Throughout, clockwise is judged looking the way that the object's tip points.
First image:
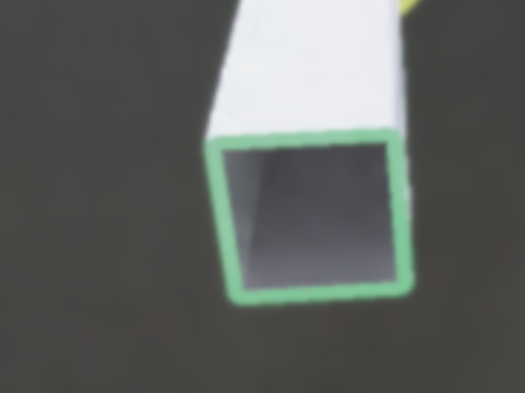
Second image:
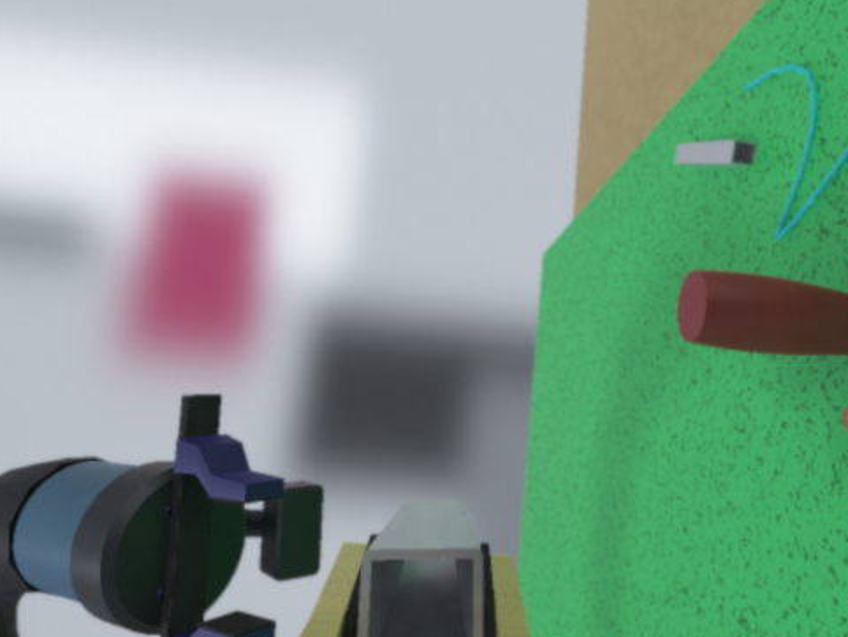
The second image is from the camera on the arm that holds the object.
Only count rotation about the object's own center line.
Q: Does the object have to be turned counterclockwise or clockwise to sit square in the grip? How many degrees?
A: Clockwise, 5°
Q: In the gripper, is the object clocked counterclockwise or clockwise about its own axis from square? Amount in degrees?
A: Counterclockwise, 5°
